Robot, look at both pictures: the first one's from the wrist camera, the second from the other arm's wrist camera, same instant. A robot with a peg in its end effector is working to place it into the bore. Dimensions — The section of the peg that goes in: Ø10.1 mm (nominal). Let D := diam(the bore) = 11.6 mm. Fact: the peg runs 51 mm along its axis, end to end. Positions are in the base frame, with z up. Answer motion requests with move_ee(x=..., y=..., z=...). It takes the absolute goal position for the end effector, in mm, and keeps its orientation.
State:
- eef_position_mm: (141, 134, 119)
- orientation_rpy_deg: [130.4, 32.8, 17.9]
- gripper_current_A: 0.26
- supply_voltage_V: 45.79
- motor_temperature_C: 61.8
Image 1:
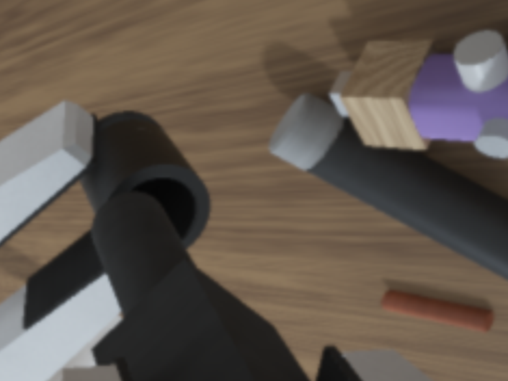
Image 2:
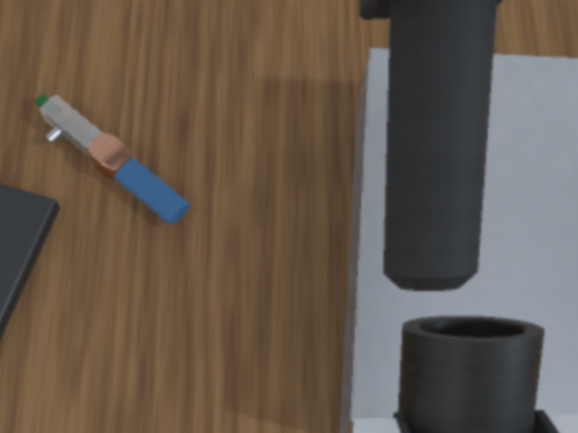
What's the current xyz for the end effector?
(141, 134, 119)
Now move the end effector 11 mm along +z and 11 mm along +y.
move_ee(x=141, y=145, z=130)
